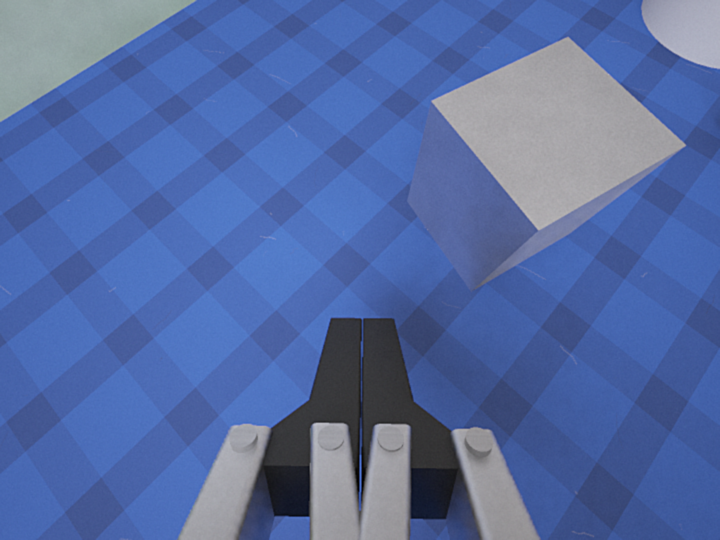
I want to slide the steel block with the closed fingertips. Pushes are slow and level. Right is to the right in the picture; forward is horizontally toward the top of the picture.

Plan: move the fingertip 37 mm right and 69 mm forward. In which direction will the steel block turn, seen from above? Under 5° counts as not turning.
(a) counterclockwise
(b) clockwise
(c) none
b

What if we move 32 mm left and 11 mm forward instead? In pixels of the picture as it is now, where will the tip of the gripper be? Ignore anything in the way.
(253, 304)

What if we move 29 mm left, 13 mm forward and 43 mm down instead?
(293, 322)

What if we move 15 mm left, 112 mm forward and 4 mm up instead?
(322, 44)

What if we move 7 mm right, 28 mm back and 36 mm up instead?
(404, 486)

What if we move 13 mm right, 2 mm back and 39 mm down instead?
(393, 360)

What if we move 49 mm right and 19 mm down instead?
(508, 348)

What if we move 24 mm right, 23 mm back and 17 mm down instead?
(439, 422)
